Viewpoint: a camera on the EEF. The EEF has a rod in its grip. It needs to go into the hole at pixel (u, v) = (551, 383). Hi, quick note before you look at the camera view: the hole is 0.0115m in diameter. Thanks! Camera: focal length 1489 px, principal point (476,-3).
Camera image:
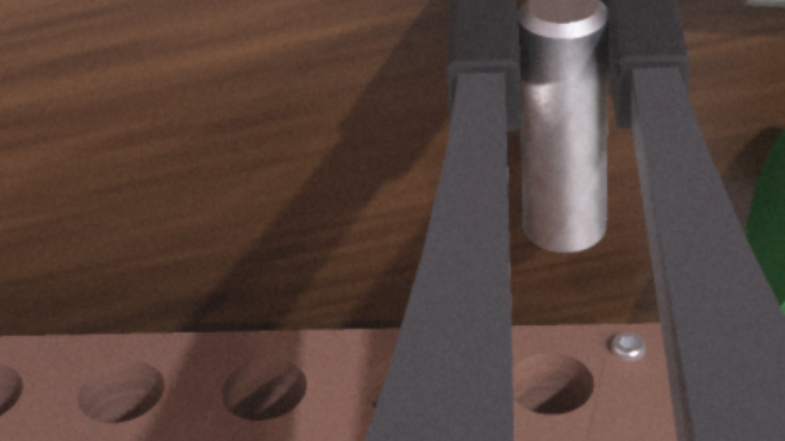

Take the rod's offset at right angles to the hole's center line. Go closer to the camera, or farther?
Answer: Closer.

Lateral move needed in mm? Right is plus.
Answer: -2 mm
